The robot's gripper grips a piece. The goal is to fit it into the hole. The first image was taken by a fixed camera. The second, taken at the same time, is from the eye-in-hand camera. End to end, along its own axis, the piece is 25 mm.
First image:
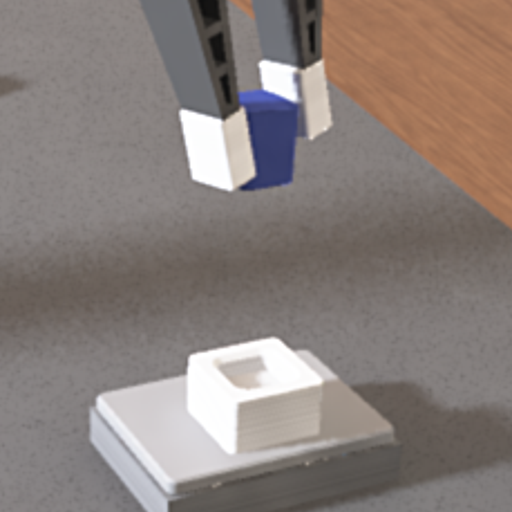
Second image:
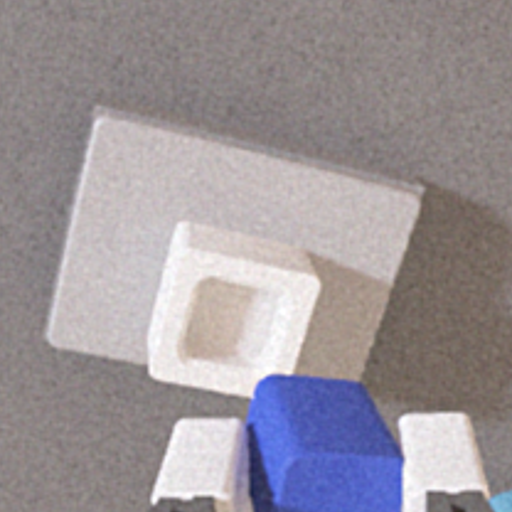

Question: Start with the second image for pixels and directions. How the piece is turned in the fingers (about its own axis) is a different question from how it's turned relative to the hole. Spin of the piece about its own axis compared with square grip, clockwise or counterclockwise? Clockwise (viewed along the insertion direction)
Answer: clockwise
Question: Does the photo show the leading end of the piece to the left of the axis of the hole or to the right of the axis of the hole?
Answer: right
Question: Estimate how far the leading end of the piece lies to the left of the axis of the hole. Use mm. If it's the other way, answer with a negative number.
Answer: -7.9
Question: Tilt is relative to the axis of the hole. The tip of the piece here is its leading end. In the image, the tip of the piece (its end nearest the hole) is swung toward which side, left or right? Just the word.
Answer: left
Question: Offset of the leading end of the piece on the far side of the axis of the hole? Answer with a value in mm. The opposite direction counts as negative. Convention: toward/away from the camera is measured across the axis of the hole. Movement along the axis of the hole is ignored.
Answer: -8.8
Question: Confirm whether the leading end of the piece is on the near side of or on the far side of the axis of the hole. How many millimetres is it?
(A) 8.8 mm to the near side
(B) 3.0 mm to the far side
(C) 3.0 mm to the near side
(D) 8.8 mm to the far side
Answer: A
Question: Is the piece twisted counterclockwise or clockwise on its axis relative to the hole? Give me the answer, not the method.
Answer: counterclockwise
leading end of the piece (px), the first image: (253, 178)
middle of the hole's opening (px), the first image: (255, 368)
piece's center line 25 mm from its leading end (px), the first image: (258, 100)
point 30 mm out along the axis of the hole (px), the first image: (259, 284)
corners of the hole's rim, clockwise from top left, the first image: (212, 360), (268, 348), (299, 376), (241, 389)
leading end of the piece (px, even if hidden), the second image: (302, 426)
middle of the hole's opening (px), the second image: (234, 329)
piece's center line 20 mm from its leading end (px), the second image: (330, 494)
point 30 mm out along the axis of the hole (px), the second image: (248, 393)
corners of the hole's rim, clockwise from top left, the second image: (201, 278), (289, 297), (265, 376), (179, 359)
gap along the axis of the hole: 60.9 mm
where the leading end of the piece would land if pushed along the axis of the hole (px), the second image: (259, 285)
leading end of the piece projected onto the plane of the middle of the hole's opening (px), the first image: (246, 351)
